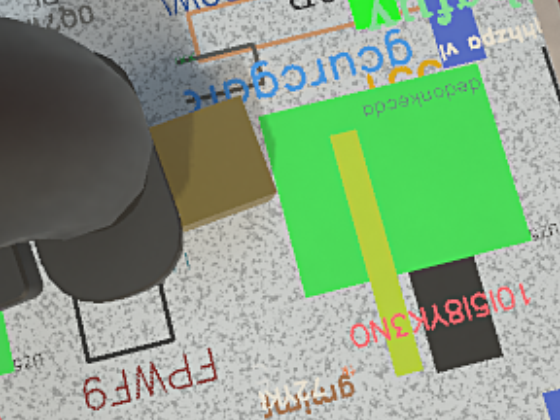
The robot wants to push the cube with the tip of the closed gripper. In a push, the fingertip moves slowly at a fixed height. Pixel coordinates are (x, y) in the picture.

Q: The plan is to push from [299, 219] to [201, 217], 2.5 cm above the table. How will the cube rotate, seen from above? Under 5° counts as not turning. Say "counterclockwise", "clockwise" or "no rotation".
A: clockwise

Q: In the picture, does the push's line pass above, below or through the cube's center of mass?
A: Below it

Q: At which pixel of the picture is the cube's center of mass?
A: [209, 166]

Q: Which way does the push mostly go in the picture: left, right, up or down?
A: left
